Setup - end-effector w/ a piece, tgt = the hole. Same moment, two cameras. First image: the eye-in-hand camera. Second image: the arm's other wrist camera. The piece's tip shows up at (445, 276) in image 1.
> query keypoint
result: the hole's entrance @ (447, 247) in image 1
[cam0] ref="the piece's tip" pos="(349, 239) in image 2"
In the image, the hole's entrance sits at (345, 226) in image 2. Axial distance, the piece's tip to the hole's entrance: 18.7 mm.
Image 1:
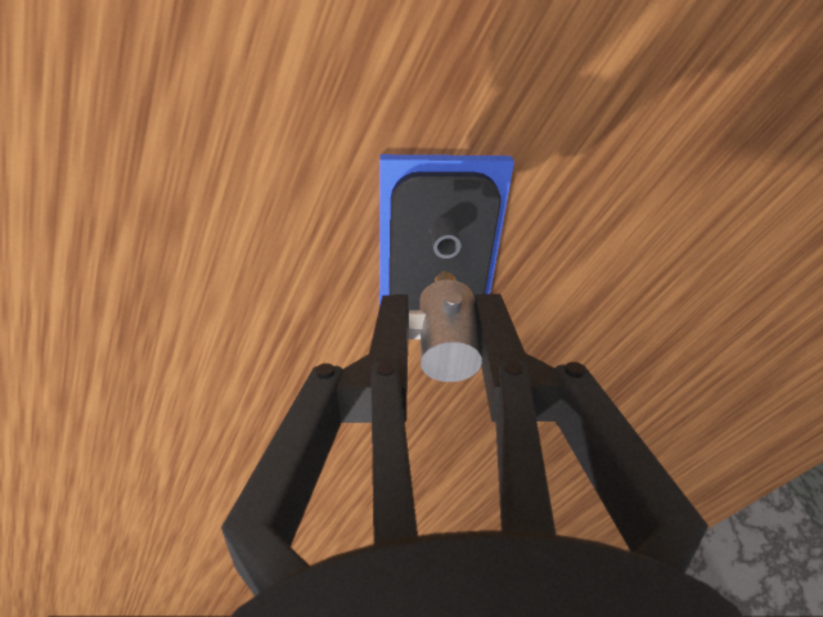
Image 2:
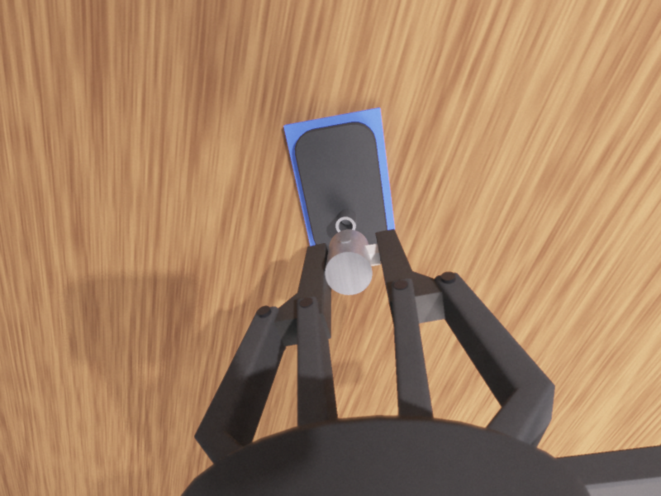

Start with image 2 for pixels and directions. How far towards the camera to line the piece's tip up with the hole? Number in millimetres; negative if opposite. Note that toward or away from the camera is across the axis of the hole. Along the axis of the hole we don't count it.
-1.3
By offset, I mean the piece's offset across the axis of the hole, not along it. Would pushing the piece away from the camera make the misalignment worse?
No
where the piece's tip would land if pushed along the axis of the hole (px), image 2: (351, 225)
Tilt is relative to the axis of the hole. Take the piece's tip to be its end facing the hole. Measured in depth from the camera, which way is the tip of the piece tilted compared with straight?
Away from the camera
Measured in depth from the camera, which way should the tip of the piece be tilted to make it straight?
Toward the camera
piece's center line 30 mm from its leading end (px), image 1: (449, 339)
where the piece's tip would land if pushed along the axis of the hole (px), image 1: (438, 247)
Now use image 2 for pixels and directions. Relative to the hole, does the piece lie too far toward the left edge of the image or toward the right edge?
It lies too far toward the right edge.
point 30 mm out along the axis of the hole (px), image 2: (340, 250)
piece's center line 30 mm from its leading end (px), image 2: (348, 264)
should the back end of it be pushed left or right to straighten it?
left
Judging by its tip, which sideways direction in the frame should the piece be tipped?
Right
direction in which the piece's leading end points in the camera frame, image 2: [0.05, -0.35, 0.93]
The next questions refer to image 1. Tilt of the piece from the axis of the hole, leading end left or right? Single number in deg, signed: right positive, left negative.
+5
